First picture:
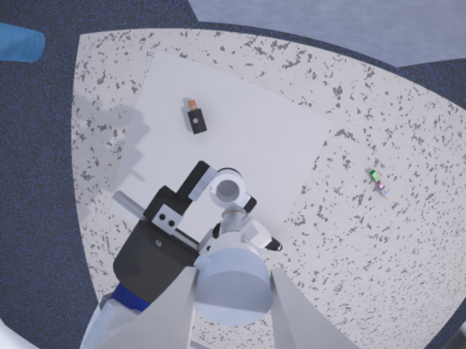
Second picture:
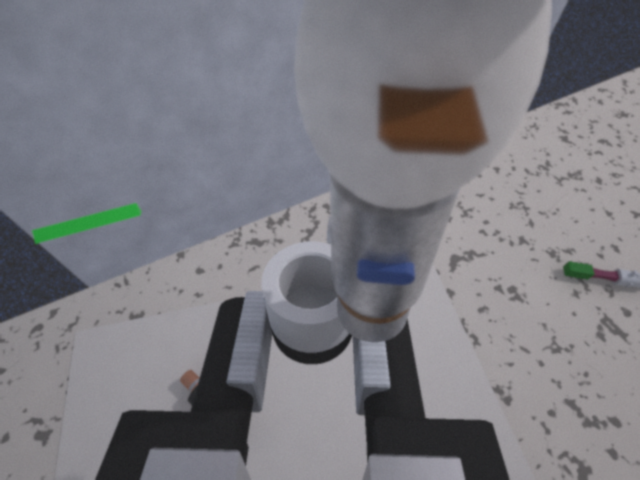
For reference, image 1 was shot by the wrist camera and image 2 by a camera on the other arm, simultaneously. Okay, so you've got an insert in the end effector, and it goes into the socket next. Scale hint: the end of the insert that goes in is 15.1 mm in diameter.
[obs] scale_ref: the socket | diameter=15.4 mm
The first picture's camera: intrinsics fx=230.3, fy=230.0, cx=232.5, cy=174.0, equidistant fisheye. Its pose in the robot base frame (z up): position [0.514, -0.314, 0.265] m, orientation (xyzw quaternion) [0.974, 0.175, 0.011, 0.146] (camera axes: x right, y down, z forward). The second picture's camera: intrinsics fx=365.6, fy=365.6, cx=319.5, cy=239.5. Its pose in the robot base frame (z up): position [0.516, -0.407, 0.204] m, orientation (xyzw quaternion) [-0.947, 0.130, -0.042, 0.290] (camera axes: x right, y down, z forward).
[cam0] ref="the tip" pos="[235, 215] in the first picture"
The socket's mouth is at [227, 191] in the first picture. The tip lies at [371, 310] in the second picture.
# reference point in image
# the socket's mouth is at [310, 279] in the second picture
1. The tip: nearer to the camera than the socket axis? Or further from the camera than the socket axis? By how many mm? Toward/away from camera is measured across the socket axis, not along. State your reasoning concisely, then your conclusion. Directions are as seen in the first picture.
The first picture: tip at [235, 215], socket at [227, 191]
The second picture: tip at [371, 310], socket at [310, 279]
Let g be the gap along the axis, d the offset away from the first picture's camera, and s the offset to the right in the first picture
s ≈ 4.3 mm
In the first picture it looks 16.0 mm out along the axis: 0.27 g + 0.96 d - 0.05 s = 16.0
In the second picture it looks -7.3 mm out along the axis: 0.56 g - 0.68 d + 0.48 s = -7.3
Solving: g = 2.8 mm, d = 16.1 mm
So: 16.1 mm further
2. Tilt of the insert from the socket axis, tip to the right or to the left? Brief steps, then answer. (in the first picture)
Tip at [235, 215]
50 mm back along its center line: [234, 256]
If it were straight, that would be at [238, 256]
The difference has a component of 4.4 px to the left
At about 2.19 px/mm, that's 4.4 / 2.19 = 2.0 mm
Its rear end leans asin(2.0 / 50) = 2° that way, so its tip points to the right
So: Right
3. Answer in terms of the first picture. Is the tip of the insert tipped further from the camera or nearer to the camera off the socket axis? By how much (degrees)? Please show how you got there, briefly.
Tip at [235, 215]
50 mm back along its center line: [234, 256]
If it were straight, that would be at [238, 256]
The difference has a component of 0.2 px further from the camera
At about 1.82 px/mm, that's 0.2 / 1.82 = 0.1 mm
Its rear end leans asin(0.1 / 50) = 0° that way
So: 0 degrees
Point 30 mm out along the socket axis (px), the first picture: [227, 207]
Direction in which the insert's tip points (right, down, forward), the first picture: [0.02, -0.21, 0.98]
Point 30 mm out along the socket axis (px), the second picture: [306, 184]
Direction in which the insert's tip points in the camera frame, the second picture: [0.03, 0.62, 0.78]
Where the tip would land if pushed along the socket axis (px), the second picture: [370, 316]
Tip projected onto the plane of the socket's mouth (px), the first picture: [235, 214]
